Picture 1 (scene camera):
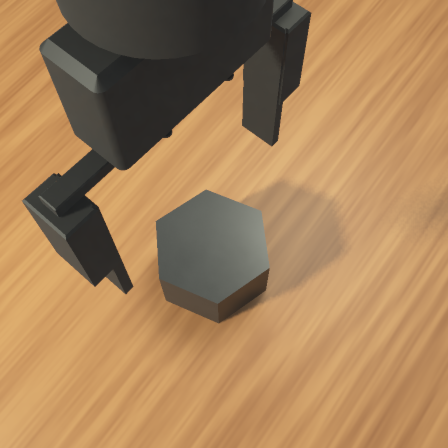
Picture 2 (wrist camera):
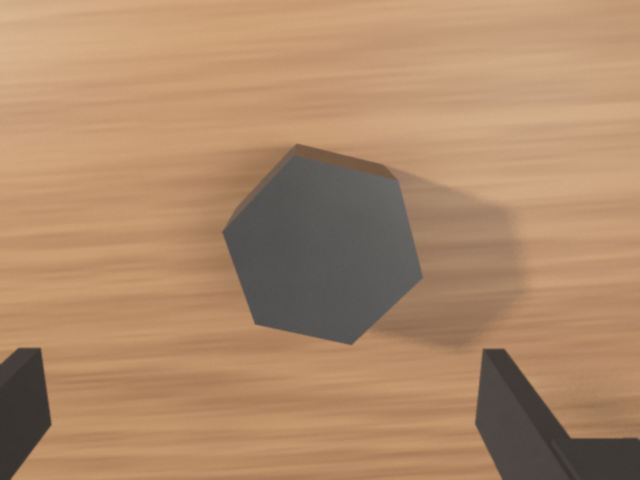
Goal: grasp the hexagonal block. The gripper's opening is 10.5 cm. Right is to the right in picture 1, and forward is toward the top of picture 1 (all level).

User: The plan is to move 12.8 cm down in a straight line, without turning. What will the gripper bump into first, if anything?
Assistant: The hexagonal block
